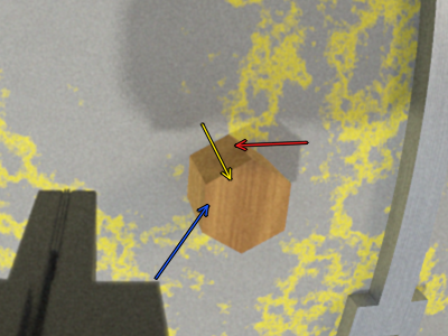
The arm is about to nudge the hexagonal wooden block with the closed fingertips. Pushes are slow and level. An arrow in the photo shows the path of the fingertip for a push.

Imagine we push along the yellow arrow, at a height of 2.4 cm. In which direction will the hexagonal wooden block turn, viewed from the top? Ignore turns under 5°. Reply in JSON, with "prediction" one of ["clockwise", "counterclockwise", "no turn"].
{"prediction": "no turn"}
